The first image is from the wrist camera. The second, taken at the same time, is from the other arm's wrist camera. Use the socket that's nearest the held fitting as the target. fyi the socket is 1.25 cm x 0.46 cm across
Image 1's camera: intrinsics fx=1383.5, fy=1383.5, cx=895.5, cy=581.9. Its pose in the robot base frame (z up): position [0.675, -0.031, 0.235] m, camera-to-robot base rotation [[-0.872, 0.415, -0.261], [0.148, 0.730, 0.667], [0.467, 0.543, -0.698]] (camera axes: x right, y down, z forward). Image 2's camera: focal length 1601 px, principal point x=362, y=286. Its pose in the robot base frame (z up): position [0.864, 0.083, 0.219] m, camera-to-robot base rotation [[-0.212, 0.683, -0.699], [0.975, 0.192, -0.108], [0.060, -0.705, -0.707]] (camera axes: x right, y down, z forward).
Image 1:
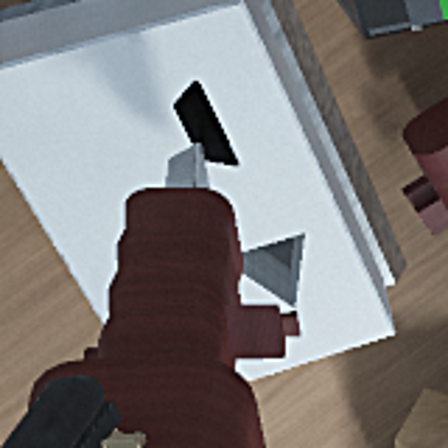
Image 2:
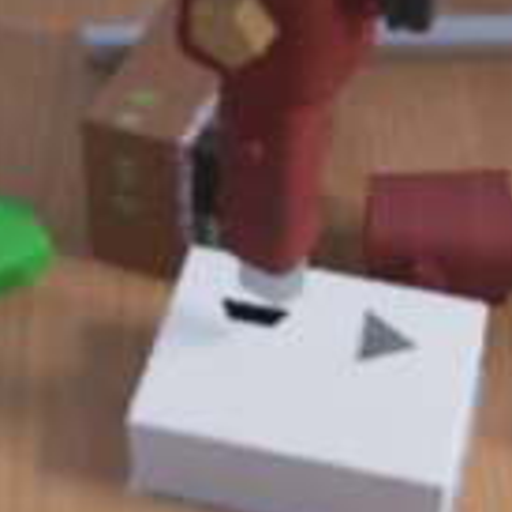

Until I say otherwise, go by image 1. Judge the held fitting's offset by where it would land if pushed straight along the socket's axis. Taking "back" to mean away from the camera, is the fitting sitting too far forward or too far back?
too far back

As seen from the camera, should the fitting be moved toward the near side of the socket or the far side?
near

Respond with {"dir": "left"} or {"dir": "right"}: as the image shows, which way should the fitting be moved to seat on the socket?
{"dir": "right"}

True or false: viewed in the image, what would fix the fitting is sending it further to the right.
True

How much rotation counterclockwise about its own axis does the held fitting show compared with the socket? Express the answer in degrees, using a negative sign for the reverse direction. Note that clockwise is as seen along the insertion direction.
-16

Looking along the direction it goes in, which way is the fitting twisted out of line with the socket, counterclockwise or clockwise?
It's twisted 16° clockwise out of line.

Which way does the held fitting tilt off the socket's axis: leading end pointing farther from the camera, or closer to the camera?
closer
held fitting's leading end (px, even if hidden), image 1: x=192, y=185
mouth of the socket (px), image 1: x=203, y=128
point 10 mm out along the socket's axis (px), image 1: x=203, y=154
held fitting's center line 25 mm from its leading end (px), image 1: x=180, y=280
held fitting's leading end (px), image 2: x=264, y=287
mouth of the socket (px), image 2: x=253, y=313
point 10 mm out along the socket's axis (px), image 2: x=252, y=276
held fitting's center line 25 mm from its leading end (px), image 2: x=269, y=195
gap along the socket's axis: 11 mm
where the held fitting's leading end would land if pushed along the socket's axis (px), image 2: x=265, y=330
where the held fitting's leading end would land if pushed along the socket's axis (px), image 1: x=192, y=154
